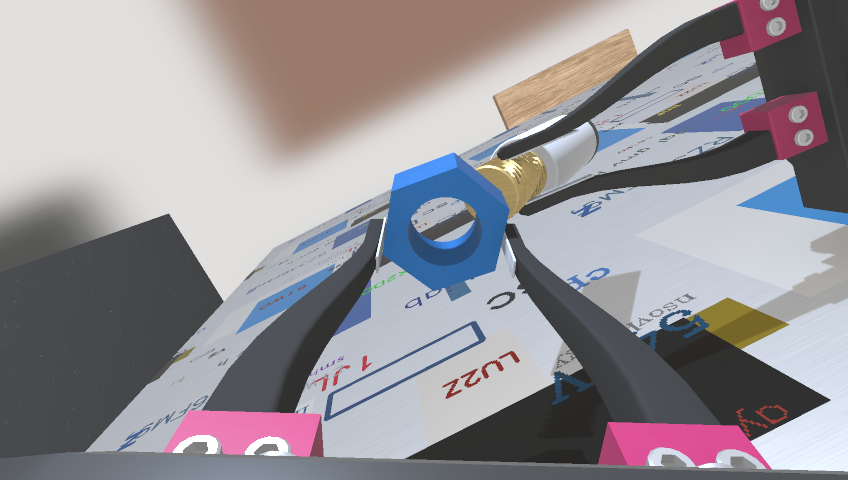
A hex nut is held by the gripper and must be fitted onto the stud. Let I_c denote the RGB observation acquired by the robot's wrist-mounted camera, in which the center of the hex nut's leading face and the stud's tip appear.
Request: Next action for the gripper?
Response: Swing the hex nut's rear end 29° to the left, pivoting on its leading end. Move the hex nut 10 mm to the right and 3 mm toward the top of the picture. Then guide it straight on.
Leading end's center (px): [442, 211]
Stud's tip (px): [489, 196]
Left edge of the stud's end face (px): [463, 192]
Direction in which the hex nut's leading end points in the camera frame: [0.00, -0.39, 0.92]
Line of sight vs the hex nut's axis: 20°
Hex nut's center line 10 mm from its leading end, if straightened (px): [427, 221]
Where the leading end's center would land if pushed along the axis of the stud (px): [461, 200]
